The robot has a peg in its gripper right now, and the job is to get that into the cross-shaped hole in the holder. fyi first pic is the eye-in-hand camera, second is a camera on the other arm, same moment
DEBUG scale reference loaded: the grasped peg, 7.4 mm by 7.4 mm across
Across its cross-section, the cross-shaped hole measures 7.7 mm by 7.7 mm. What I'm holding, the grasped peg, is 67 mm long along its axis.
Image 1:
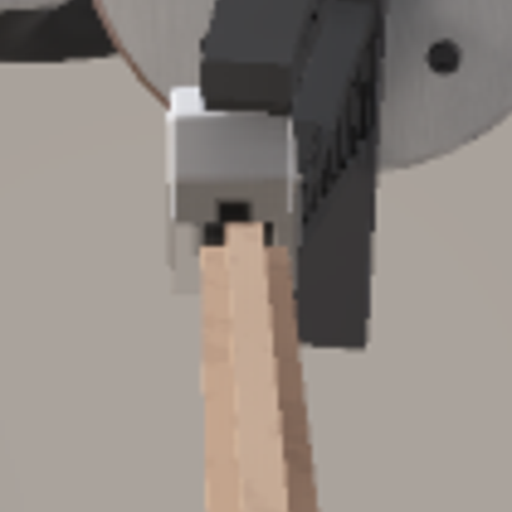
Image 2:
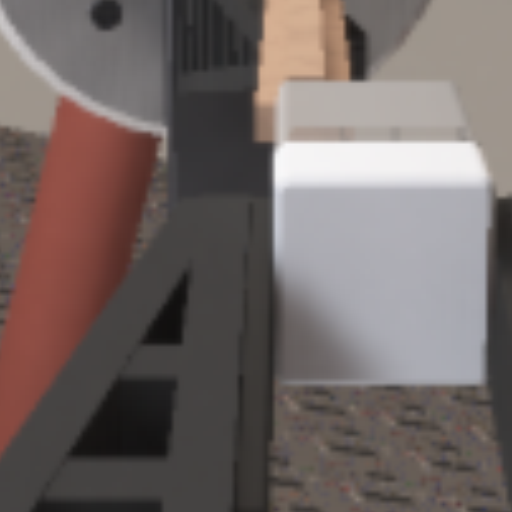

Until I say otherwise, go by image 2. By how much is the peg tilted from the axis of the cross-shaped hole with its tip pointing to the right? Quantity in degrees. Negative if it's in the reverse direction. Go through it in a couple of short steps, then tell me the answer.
Tip at (304, 123)
50 mm back along its center line: (303, 1)
If it were straight, that would be at (303, 1)
The difference has a component of 0.0 px to the left
At about 9.73 px/mm, that's 0.0 / 9.73 = 0.0 mm
Its rear end leans asin(0.0 / 50) = 0° that way
=> 0

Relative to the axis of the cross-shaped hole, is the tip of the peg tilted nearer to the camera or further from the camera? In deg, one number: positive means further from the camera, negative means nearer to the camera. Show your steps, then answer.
Tip at (304, 123)
50 mm back along its center line: (303, 1)
If it were straight, that would be at (303, 1)
The difference has a component of 0.0 px further from the camera
At about 9.57 px/mm, that's 0.0 / 9.57 = 0.0 mm
Its rear end leans asin(0.0 / 50) = 0° that way
=> 0

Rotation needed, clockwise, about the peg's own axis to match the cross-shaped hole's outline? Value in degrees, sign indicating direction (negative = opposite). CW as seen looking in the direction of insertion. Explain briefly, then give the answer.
Across its tip, its midline runs from (256, 123) to (353, 123)
Matched to the cross-shaped hole, that would run from (256, 123) to (353, 123)
So it's rolled about 0°
=> 0

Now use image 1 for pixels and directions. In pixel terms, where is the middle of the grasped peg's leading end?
(244, 262)

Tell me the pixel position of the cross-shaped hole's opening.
(234, 238)

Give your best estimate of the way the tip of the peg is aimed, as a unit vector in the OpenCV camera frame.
[0.00, -0.55, 0.83]

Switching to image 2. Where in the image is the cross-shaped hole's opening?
(367, 166)

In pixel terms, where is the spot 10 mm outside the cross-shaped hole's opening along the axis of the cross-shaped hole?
(362, 129)

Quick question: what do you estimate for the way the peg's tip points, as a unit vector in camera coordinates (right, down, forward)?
[0.00, 0.20, -0.98]

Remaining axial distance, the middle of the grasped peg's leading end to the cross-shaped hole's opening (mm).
13.7 mm

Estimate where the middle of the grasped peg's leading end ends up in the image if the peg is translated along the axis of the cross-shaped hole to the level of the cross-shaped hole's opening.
(305, 173)

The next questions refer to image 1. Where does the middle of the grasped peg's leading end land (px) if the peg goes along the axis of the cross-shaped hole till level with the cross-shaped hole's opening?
(239, 197)

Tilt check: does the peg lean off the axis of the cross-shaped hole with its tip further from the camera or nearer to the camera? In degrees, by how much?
0°
